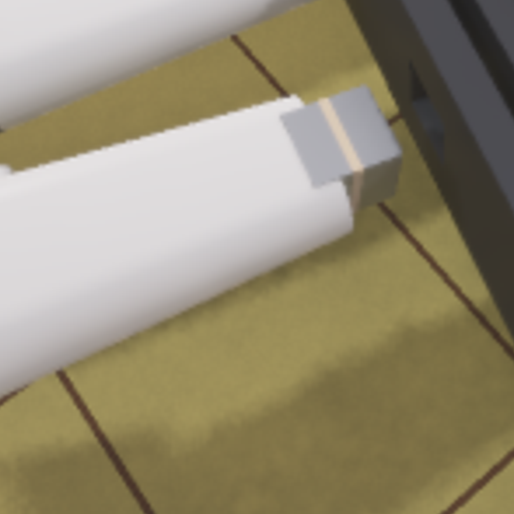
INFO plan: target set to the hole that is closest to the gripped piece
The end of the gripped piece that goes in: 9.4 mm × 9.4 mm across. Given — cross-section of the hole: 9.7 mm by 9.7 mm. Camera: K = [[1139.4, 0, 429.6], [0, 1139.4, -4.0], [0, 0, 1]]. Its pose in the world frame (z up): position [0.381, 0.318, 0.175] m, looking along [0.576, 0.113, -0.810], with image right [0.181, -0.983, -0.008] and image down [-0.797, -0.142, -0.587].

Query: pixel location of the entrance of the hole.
(427, 114)
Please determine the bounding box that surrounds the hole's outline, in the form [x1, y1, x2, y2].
[409, 59, 444, 167]
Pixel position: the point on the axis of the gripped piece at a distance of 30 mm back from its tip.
(114, 239)
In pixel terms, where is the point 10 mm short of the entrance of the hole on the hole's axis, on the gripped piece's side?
(346, 145)
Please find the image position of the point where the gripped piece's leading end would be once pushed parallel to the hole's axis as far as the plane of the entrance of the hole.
(436, 119)
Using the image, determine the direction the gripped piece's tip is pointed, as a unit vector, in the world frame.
[0.60, -0.79, -0.13]
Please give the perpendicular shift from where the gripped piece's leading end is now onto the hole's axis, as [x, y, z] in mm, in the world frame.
[2.2, 1.5, -3.1]
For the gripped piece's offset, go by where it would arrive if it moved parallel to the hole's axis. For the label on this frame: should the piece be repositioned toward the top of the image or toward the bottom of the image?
Top
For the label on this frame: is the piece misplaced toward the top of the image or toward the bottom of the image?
Bottom
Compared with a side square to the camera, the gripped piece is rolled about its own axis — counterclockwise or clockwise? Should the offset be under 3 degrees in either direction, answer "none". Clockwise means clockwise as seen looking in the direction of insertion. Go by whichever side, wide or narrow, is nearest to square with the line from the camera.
counterclockwise
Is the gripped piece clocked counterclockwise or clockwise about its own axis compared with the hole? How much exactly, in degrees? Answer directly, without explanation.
clockwise, 1 degree
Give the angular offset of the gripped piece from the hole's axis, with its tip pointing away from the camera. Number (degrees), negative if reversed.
+8
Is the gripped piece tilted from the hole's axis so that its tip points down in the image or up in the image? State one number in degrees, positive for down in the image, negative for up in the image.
+1
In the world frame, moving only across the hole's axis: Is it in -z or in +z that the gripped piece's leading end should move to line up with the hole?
-z
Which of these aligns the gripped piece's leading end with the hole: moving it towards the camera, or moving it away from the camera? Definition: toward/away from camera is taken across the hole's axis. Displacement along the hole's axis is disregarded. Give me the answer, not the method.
away
